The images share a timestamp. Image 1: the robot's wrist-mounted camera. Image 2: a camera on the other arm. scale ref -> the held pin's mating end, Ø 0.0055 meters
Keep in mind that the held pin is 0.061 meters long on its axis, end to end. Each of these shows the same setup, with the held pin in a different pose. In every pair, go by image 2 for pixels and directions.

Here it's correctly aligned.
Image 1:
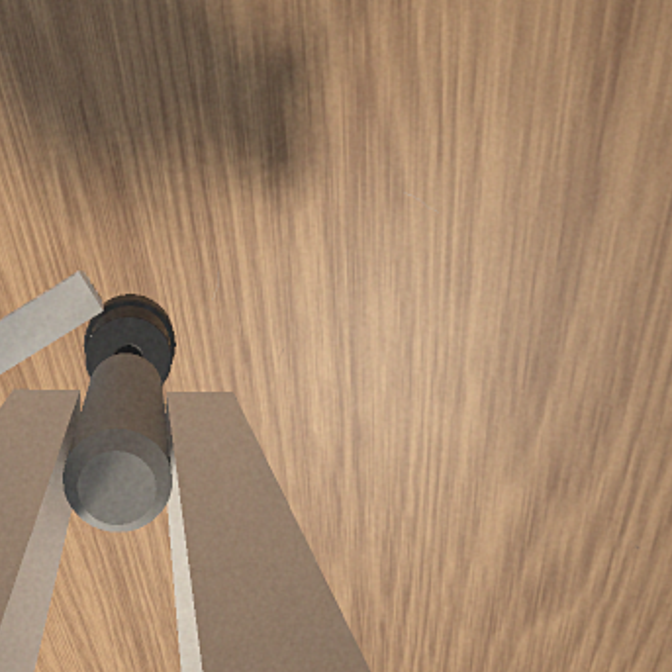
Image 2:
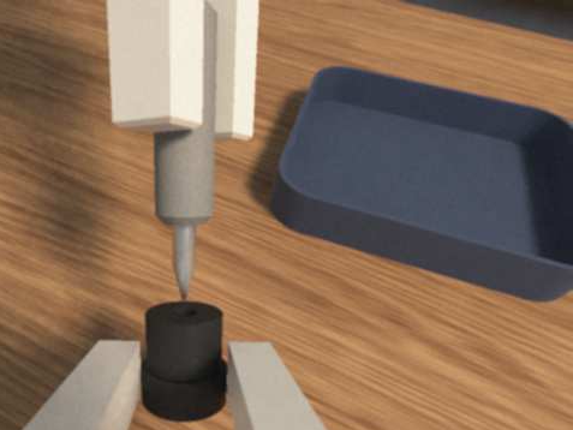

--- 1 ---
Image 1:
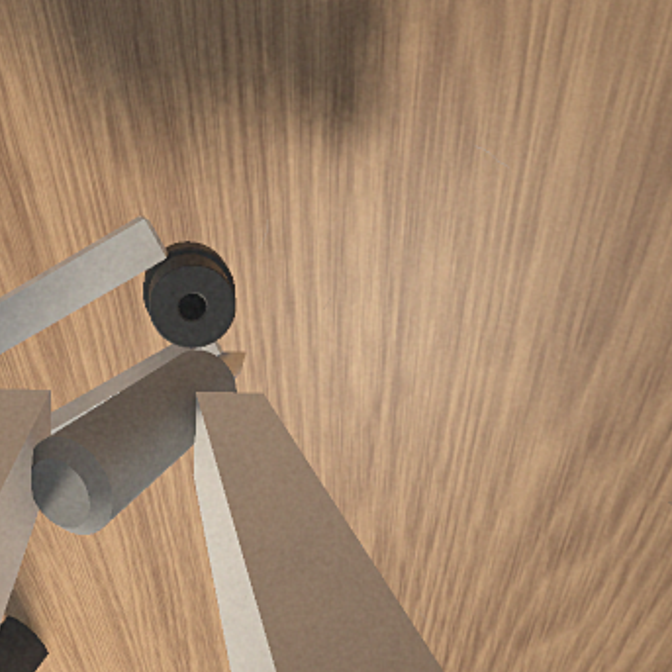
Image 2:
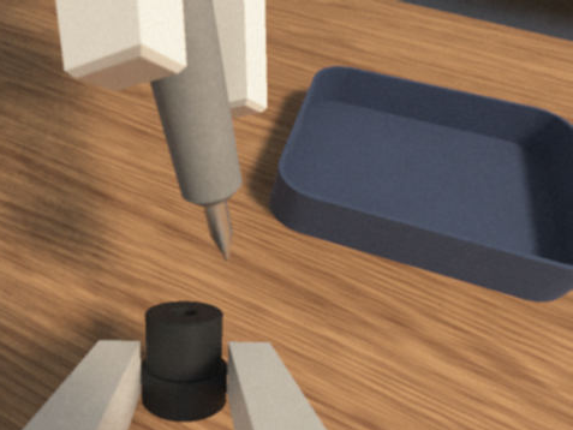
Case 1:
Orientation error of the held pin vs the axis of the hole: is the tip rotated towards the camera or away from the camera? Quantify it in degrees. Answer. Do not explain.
Away, 27°
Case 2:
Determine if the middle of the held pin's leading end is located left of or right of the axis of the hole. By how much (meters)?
Right, 0.0104 m
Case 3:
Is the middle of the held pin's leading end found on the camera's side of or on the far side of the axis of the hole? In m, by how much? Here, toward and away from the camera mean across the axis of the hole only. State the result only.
Far side, 0.0056 m
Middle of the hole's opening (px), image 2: [184, 311]
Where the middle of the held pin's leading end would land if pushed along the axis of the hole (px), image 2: [225, 305]

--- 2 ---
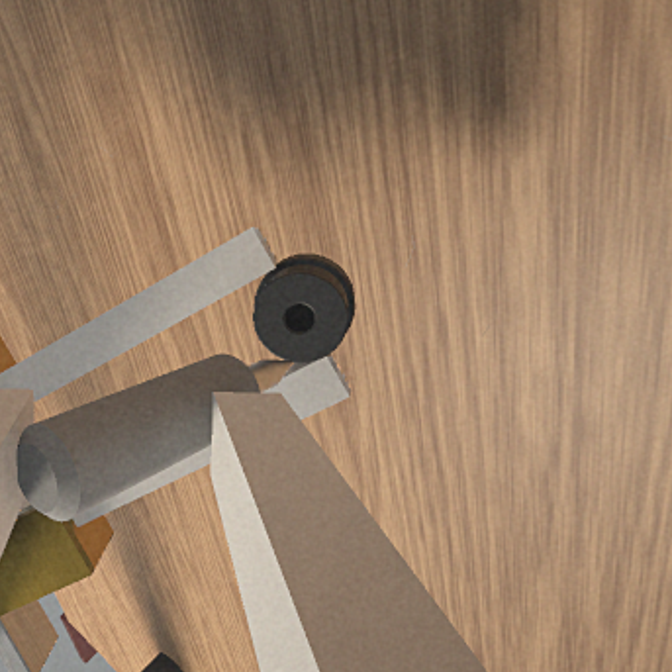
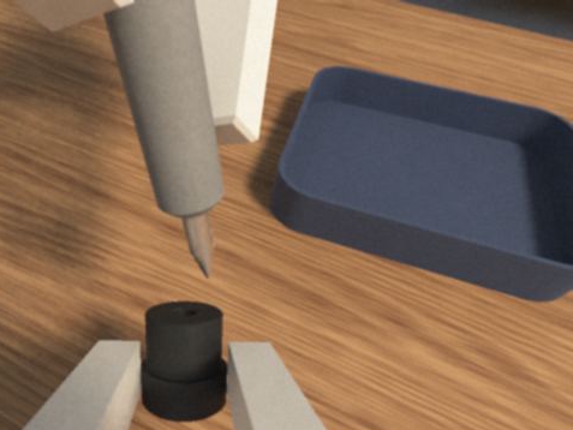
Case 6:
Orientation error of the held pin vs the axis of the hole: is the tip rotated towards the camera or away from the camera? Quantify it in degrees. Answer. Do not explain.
Away, 25°
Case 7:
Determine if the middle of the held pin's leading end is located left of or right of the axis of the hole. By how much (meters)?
Right, 0.0056 m
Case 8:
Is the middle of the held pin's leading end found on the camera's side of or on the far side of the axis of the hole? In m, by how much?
Camera's side, 0.0041 m
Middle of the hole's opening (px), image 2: [184, 311]
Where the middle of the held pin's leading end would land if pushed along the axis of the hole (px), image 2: [207, 317]
